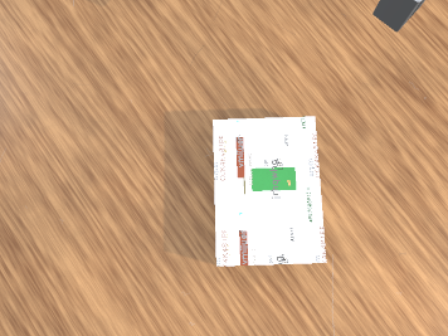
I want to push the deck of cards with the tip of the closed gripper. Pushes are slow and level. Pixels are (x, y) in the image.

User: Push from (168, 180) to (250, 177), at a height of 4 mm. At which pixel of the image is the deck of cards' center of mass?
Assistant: (266, 191)

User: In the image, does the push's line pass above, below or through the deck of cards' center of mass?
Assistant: Above it

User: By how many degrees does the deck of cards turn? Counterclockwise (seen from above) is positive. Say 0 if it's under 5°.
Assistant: -22
